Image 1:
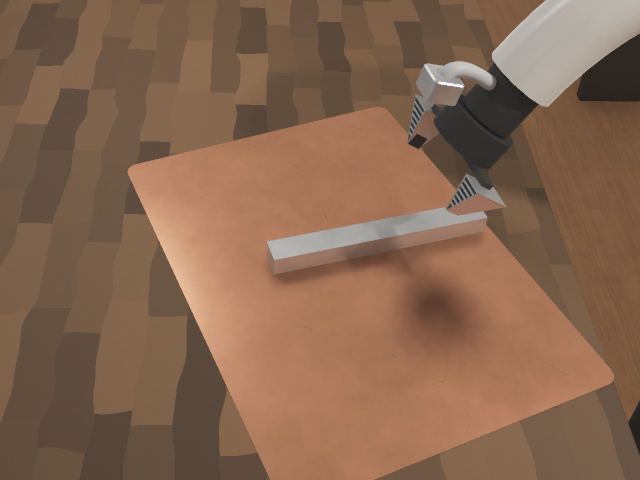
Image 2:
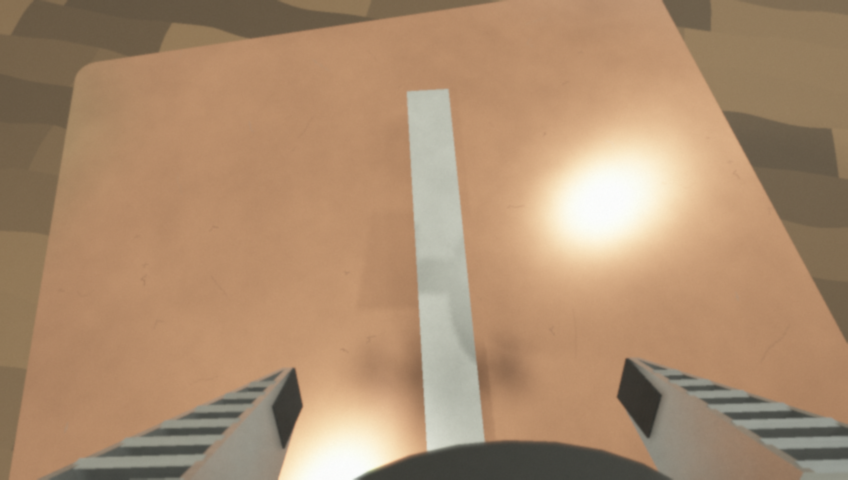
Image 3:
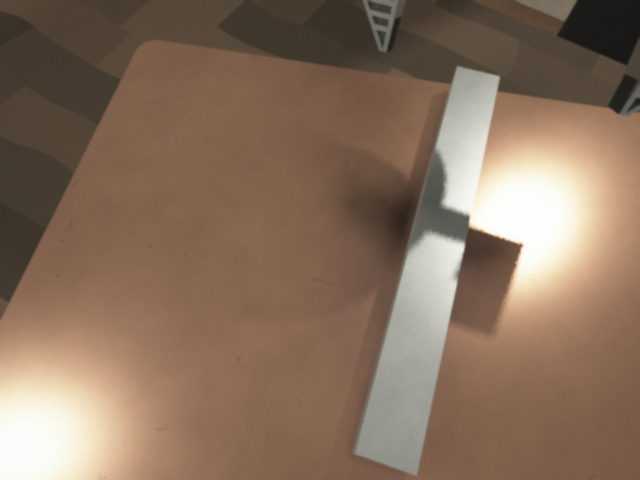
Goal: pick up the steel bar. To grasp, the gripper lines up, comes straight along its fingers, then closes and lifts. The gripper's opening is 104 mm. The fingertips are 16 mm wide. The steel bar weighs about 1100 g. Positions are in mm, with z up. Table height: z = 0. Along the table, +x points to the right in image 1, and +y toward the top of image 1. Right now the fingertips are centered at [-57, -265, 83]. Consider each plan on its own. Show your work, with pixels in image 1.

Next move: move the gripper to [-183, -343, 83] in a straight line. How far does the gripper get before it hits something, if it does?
Path of the gripper's tip: [431, 177] to [308, 225]
Height above the table: 83 mm to 83 mm
Nothing is in the way.
Answer: All the way

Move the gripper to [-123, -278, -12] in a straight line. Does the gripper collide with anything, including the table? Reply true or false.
Path of the gripper's tip: [431, 177] to [361, 249]
Height above the table: 83 mm to -12 mm
After 97 mm, a finger hits the table at [362, 208].
Answer: true

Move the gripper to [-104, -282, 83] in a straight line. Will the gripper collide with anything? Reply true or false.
Path of the gripper's tip: [431, 177] to [387, 186]
Height above the table: 83 mm to 83 mm
Nothing is in the way.
Answer: false

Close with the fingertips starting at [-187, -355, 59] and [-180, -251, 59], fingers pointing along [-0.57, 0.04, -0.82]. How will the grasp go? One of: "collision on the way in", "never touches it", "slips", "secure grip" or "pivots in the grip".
Open fingertips: [303, 251] and [311, 182]
Their height above the table: 59 mm
Way in: clear.
Between the pads: nothing. They close 40 mm short of it.
Answer: never touches it

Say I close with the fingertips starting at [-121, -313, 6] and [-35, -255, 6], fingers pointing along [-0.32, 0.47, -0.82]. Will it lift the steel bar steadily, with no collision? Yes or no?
Open fingertips: [364, 261] and [440, 225]
Their height above the table: 6 mm
Way in: a finger hits the steel bar at [456, 223].
Answer: No
